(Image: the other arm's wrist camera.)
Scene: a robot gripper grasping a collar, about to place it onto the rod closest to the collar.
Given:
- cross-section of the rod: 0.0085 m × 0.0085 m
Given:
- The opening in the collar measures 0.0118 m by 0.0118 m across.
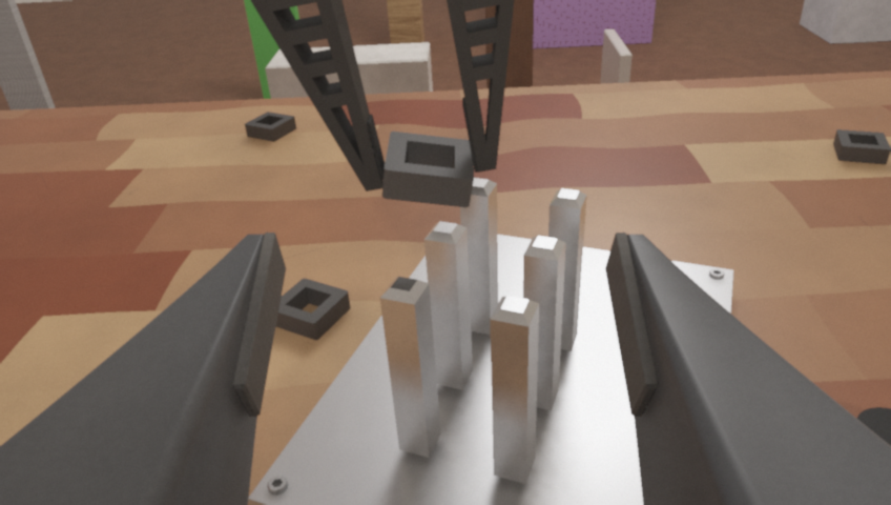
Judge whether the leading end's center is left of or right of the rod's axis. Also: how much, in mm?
Left, 3.8 mm
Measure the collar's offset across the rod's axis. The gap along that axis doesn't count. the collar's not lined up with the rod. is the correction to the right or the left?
to the right
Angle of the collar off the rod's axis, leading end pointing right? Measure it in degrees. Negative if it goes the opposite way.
-10
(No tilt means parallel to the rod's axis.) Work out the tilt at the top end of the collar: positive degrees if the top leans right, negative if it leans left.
+10°
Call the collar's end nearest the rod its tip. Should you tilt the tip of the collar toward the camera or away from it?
toward
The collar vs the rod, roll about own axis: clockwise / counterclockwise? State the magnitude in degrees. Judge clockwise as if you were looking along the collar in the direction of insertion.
Counterclockwise, 21°
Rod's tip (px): [445, 227]
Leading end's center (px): [426, 182]
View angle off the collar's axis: 61°
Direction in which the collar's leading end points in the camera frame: [-0.12, 0.81, 0.57]
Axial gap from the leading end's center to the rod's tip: 12.9 mm
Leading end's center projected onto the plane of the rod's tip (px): [430, 227]
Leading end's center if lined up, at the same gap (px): [442, 181]
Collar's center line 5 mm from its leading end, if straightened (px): [425, 163]
